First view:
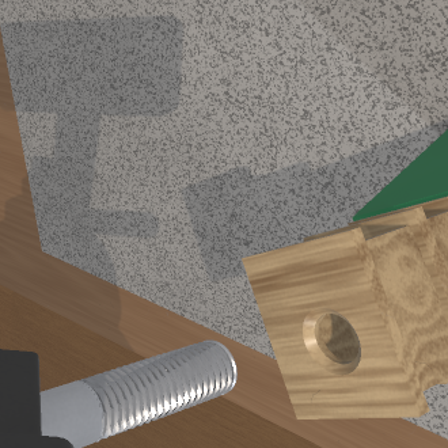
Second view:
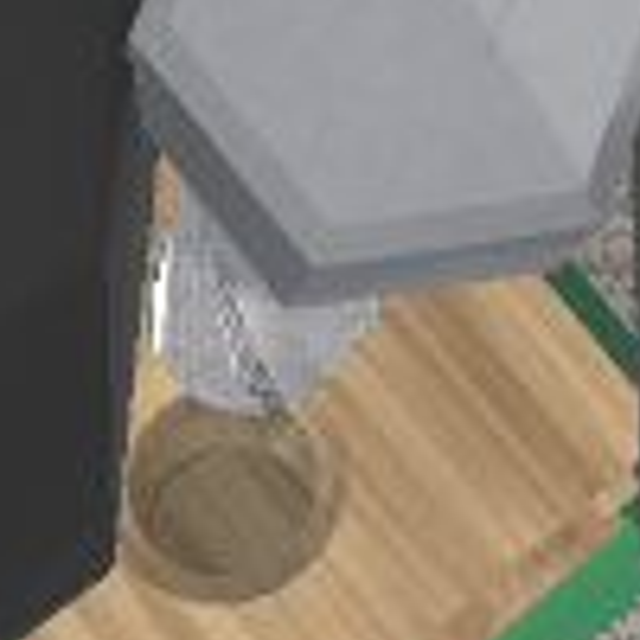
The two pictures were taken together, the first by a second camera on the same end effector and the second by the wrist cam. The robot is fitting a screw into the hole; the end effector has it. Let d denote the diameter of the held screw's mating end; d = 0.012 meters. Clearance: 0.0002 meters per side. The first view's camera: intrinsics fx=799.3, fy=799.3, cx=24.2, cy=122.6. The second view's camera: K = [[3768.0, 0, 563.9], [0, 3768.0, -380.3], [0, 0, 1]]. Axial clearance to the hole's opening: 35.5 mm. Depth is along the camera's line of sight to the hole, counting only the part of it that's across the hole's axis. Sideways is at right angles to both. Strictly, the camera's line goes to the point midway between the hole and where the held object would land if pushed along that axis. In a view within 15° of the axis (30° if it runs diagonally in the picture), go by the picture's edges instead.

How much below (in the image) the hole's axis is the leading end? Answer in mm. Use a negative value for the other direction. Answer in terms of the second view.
-4
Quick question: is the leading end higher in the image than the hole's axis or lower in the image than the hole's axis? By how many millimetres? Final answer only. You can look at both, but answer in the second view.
4 mm higher
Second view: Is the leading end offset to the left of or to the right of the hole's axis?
Right
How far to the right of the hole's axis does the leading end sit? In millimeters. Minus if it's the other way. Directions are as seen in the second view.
3
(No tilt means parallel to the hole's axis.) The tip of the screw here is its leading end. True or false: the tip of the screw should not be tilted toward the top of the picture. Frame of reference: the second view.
True
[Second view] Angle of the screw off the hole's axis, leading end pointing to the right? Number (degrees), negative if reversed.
-6
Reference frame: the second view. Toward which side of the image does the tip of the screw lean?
Left
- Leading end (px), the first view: (217, 366)
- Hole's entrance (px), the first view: (330, 341)
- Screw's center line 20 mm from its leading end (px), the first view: (153, 388)
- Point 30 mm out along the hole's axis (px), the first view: (245, 379)
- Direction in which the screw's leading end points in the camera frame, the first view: [0.80, -0.05, 0.59]
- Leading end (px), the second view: (249, 309)
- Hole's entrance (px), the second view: (221, 474)
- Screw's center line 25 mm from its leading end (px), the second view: (290, 232)
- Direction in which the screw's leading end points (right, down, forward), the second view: [-0.16, 0.32, 0.93]
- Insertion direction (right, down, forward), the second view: [-0.05, 0.36, 0.93]
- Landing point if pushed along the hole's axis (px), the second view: (264, 412)
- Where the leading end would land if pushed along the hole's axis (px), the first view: (319, 322)
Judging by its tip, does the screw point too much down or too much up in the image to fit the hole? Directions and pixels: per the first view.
down
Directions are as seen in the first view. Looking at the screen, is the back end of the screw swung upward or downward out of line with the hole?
upward
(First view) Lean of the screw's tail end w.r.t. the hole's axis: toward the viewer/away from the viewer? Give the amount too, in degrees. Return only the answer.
6° toward
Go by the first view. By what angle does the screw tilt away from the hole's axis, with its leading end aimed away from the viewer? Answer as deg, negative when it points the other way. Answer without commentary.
6
